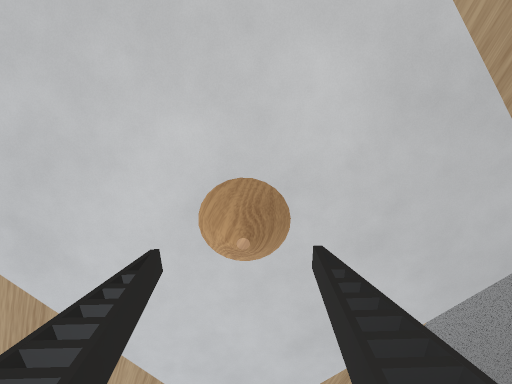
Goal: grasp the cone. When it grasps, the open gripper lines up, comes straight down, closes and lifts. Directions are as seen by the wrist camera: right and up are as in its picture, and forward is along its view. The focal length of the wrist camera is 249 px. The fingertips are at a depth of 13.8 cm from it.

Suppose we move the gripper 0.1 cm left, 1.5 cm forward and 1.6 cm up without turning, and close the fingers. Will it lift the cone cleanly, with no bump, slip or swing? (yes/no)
no
